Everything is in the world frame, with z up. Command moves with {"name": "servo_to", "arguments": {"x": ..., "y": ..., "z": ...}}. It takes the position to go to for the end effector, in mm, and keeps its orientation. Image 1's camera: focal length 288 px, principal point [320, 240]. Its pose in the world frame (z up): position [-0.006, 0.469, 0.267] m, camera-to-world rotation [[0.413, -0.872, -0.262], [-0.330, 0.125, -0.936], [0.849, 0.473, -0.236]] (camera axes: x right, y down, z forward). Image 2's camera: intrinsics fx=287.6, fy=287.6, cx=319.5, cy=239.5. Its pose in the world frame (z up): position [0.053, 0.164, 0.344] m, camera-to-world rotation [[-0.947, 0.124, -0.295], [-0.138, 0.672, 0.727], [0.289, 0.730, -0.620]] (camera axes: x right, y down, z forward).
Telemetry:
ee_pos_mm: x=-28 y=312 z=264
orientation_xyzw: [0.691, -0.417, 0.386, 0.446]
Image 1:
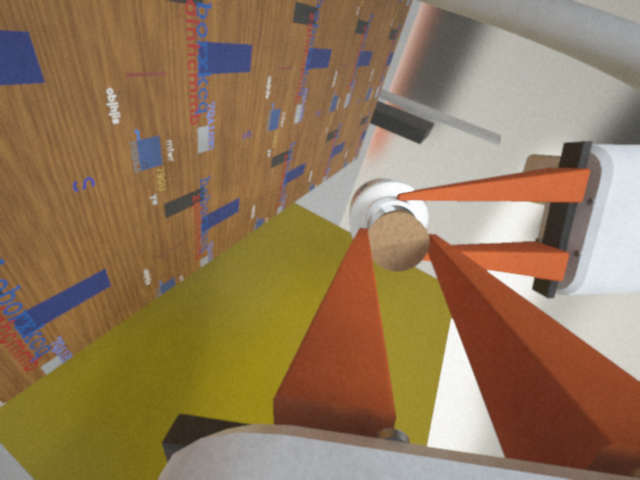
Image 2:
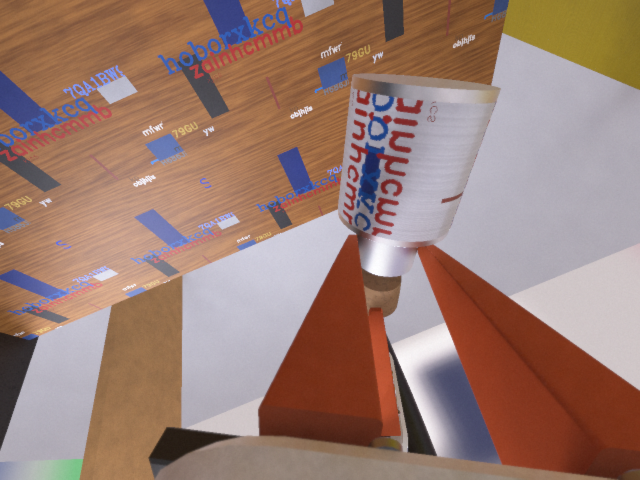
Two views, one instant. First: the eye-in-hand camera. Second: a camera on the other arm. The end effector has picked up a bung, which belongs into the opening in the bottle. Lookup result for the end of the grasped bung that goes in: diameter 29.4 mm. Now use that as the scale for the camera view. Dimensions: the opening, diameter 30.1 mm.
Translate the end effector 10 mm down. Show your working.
Now at x=-28 y=312 z=264
Move by x=0 y=0 z=-10
x: -28 + 0 = -28
y: 312 + 0 = 312
z: 264 - 10 = 254
So: {"name": "servo_to", "arguments": {"x": -28, "y": 312, "z": 254}}
